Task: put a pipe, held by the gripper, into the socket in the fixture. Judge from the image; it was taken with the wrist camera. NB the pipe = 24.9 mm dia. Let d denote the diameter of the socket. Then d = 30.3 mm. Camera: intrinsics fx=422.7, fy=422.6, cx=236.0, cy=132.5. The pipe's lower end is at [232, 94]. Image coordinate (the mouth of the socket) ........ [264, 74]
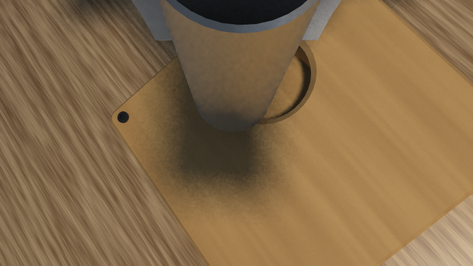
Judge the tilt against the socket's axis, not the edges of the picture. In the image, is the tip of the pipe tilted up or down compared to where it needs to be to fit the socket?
up

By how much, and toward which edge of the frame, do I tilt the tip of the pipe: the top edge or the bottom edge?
3° toward the bottom edge

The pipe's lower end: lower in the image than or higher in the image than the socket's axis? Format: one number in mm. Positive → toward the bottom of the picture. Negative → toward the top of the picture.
7.9

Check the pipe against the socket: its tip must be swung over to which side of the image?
Right

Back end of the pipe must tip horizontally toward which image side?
Left

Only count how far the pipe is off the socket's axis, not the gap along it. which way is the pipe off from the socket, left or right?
left

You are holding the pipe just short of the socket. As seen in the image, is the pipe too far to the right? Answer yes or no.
No
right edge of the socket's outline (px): [310, 70]
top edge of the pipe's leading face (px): [232, 56]
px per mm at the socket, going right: 2.9
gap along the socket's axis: 6.5 mm
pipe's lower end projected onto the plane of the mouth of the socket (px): [238, 99]
